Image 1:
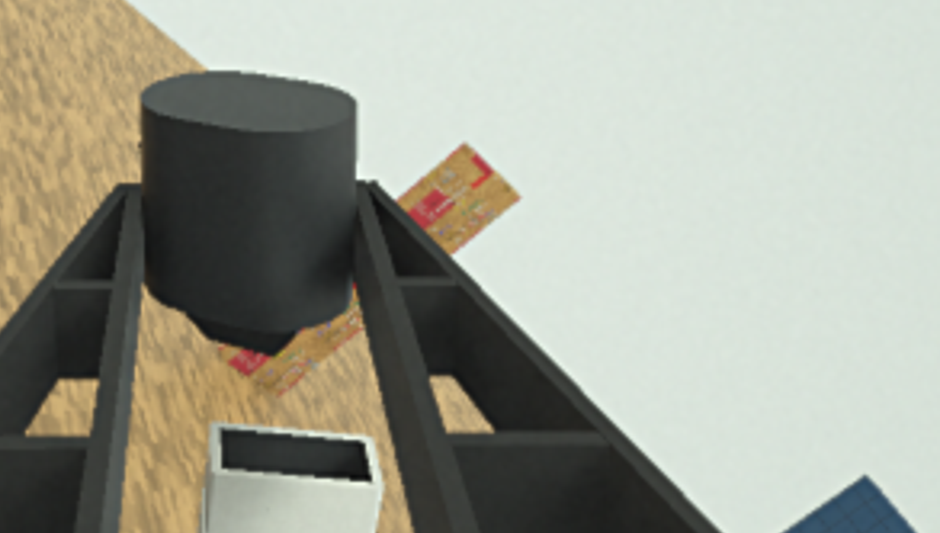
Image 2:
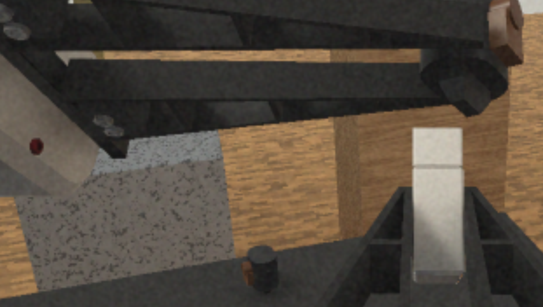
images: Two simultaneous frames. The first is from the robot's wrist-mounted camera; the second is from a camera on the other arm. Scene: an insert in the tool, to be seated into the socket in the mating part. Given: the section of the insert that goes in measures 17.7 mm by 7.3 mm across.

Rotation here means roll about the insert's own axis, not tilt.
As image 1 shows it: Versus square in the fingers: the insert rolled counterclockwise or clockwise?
Clockwise
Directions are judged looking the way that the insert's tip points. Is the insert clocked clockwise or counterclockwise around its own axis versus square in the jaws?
Clockwise
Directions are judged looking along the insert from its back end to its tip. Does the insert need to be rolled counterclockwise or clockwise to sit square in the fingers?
Counterclockwise
